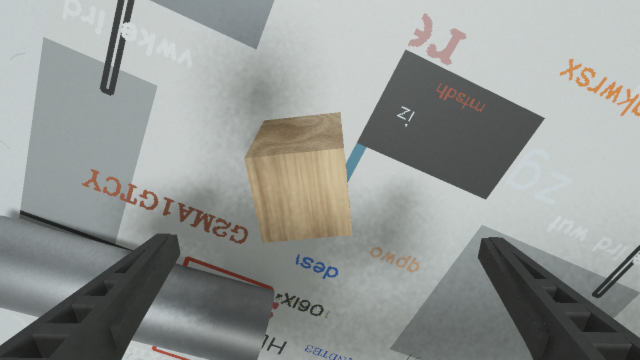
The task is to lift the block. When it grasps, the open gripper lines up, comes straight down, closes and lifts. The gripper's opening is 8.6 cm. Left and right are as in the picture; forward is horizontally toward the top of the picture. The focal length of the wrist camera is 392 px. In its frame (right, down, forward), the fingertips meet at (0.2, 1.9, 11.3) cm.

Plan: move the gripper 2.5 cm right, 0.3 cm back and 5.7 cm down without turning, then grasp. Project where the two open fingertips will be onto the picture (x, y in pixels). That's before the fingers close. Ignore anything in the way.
(286, 173) and (492, 175)

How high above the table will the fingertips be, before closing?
2.2 cm

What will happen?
A finger hits the block on the way in.
